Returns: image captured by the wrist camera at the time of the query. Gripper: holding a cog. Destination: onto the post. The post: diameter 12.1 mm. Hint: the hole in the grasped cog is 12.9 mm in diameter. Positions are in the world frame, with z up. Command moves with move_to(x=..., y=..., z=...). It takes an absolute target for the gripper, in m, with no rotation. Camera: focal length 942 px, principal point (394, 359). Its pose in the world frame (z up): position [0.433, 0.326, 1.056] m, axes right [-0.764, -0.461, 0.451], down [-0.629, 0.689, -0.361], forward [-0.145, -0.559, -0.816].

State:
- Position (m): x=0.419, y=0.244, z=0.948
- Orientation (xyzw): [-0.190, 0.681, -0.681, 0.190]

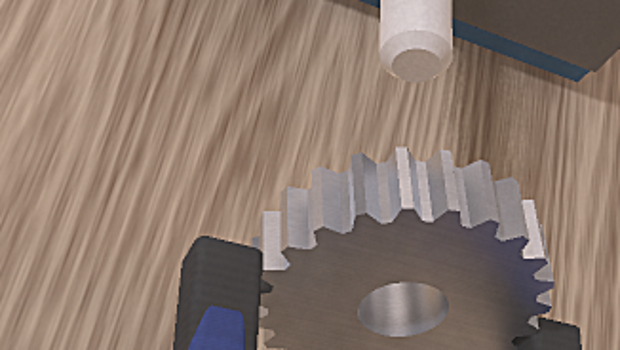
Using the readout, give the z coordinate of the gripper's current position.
0.948

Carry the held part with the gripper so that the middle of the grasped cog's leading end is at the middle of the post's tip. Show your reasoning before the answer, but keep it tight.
Now at x=0.419, y=0.244, z=0.948
Move by x=0.016, y=-0.033, z=-0.001
x: 0.419 + 0.016 = 0.435
y: 0.244 - 0.033 = 0.211
z: 0.948 - 0.001 = 0.947
Answer: move_to(x=0.435, y=0.211, z=0.947)
